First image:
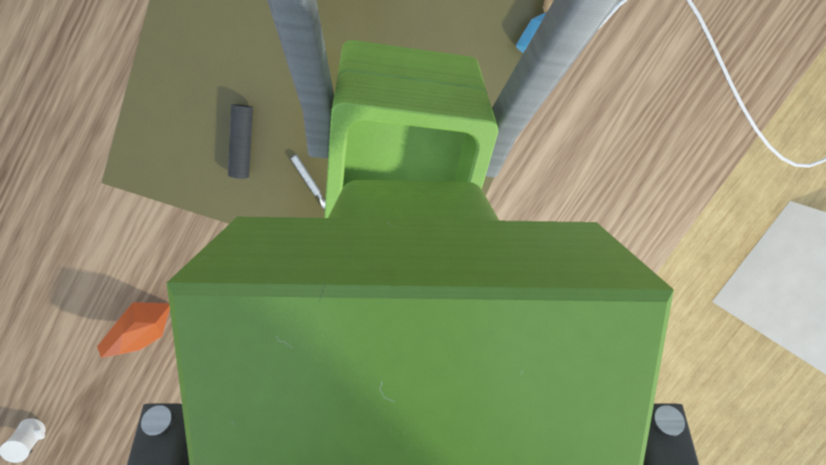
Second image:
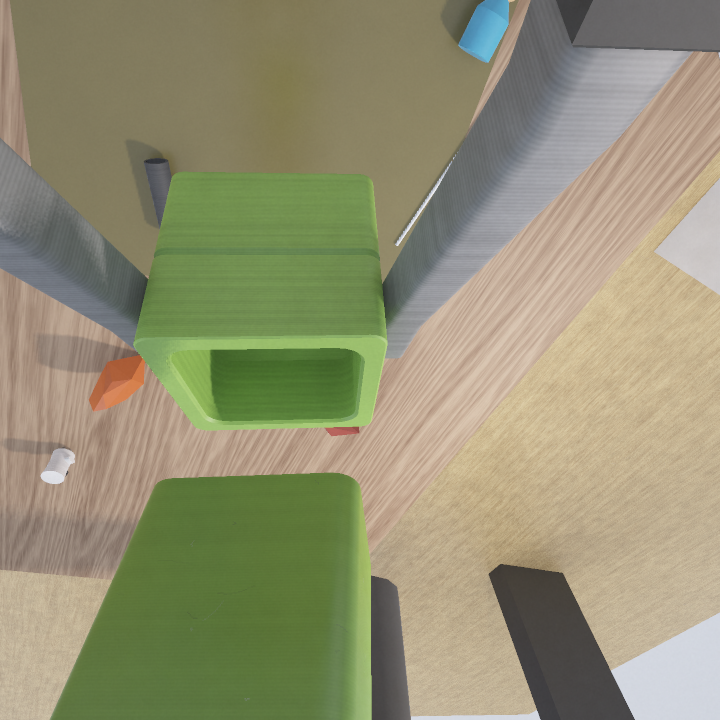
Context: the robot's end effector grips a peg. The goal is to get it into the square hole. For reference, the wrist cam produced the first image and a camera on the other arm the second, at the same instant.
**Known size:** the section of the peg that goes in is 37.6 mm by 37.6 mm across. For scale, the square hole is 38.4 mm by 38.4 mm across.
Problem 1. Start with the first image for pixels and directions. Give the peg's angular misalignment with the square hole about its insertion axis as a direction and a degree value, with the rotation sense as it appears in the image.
anticlockwise 7 deg

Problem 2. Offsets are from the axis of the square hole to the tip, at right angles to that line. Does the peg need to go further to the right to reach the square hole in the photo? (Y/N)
N

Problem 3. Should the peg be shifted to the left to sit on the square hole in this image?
Yes

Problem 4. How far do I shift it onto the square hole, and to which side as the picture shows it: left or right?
0.7 mm to the left

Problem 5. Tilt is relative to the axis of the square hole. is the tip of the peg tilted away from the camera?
yes

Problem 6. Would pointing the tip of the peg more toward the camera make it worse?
No

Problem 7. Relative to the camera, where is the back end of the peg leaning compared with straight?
Toward the camera
